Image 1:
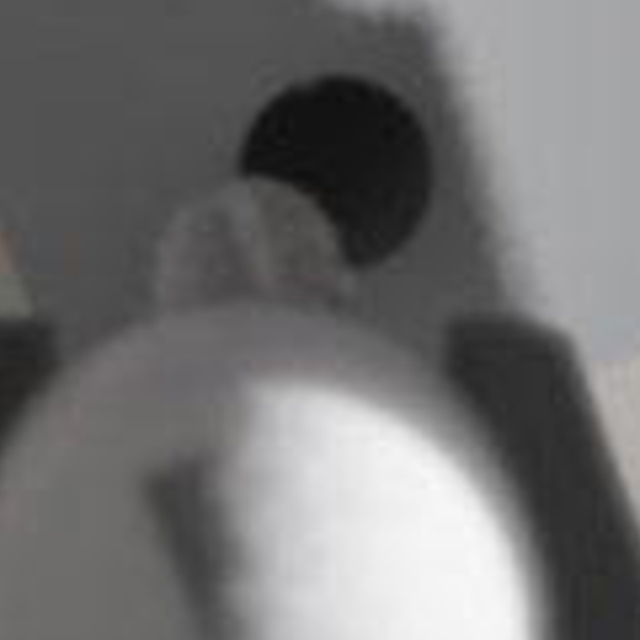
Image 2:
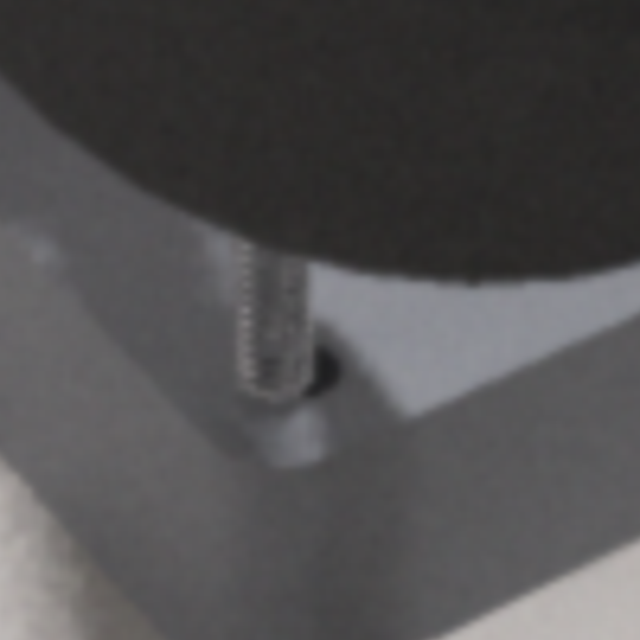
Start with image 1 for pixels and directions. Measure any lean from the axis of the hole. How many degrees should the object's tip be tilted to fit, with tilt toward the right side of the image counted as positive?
-2°
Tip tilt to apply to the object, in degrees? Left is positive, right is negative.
+2°
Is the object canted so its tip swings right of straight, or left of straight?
Right
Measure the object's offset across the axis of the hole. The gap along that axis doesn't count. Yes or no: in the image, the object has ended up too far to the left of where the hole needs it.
Yes
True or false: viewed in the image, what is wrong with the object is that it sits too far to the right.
False
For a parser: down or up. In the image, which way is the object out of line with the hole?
down
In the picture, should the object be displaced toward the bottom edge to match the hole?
No
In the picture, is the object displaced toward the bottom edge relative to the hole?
Yes
